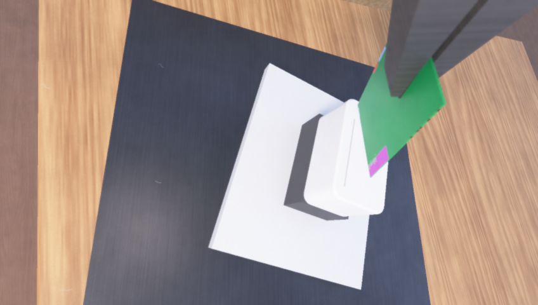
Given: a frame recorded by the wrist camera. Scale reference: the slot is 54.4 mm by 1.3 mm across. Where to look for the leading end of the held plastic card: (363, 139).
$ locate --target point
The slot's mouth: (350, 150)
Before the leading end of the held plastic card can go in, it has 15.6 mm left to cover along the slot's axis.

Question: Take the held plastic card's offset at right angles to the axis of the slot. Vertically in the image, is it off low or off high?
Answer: High

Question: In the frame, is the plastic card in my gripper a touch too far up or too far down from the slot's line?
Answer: up

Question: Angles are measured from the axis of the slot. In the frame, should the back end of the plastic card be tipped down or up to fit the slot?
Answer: down

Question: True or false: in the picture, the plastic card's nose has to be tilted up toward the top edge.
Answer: True

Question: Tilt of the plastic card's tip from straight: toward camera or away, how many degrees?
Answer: Away, 21.9°

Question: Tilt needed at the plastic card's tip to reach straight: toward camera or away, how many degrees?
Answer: Toward, 21.9°

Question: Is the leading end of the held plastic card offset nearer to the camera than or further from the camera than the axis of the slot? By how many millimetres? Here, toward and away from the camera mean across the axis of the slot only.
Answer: 0.0 mm

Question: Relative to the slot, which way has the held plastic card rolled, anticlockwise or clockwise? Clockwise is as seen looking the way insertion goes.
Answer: anticlockwise

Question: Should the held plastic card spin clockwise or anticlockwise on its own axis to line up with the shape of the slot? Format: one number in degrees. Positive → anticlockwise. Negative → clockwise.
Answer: -15.5
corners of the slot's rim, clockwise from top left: (354, 118), (355, 119), (345, 184), (344, 184)
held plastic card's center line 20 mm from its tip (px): (373, 125)
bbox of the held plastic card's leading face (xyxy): [357, 106, 370, 175]
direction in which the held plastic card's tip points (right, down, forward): [0.04, 0.39, 0.92]
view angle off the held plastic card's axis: 30.0°
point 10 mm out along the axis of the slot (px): (360, 146)
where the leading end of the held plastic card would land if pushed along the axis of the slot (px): (348, 145)
